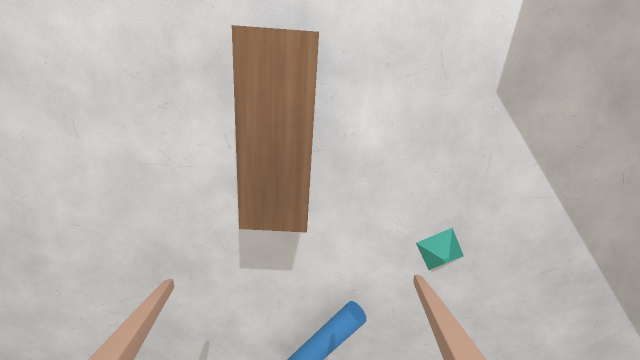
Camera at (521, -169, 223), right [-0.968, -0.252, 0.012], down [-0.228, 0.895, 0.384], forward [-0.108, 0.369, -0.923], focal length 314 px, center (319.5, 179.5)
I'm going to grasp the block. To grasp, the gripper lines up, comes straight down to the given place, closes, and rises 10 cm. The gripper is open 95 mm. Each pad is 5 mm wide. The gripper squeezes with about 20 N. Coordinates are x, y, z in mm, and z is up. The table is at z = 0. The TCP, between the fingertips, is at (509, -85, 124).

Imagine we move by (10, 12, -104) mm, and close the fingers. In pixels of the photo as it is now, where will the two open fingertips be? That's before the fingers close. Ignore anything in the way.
(218, 193) and (352, 191)

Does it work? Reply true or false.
true
